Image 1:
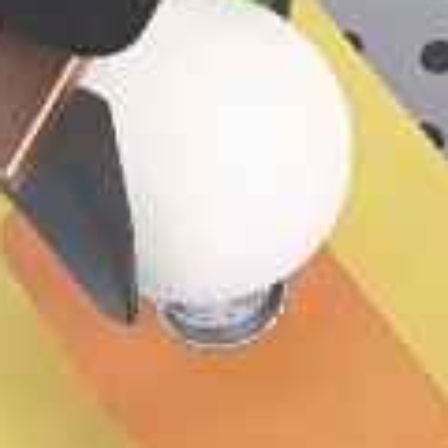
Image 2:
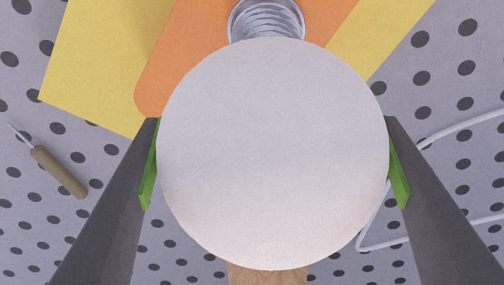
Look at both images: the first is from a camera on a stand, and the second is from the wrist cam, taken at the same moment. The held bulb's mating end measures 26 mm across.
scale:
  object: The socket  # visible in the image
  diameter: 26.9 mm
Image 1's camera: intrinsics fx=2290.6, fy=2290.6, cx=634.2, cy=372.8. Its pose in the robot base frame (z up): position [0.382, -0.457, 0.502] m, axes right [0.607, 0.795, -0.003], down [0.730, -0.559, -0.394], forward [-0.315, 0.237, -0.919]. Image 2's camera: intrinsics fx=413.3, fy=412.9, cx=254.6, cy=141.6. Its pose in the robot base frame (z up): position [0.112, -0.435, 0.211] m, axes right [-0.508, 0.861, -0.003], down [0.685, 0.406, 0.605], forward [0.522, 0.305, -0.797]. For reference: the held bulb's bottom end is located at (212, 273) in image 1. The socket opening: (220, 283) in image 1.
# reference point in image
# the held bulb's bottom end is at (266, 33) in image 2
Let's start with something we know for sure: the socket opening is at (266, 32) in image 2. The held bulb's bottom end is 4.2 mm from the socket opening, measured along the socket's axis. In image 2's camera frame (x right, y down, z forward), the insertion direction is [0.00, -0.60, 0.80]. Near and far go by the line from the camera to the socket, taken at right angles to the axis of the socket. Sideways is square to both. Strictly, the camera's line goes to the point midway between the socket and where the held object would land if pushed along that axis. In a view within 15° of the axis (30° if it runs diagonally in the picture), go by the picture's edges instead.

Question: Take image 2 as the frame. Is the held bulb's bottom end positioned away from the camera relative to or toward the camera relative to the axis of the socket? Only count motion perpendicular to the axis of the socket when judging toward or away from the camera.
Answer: toward

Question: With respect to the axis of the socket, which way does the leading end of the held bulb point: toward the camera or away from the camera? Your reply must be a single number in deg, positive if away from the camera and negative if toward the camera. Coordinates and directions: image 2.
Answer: -7

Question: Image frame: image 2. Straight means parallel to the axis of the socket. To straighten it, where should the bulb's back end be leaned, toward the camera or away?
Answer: It should be leaned toward the camera.
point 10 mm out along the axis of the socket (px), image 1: (212, 262)
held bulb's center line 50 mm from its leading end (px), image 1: (198, 170)
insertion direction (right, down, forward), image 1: [0.00, 0.39, 0.92]
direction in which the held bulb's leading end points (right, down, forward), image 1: [-0.12, 0.35, 0.93]
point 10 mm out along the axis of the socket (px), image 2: (266, 43)
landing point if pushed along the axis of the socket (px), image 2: (266, 29)
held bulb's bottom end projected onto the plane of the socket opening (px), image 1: (215, 281)
